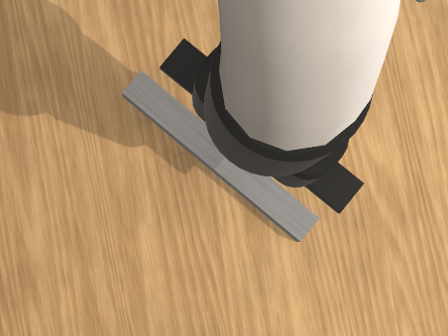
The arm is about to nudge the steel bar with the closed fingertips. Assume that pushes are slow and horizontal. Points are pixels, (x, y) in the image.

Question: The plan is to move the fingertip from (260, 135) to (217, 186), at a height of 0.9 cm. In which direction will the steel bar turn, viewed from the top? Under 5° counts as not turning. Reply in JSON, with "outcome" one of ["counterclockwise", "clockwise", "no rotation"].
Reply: {"outcome": "clockwise"}
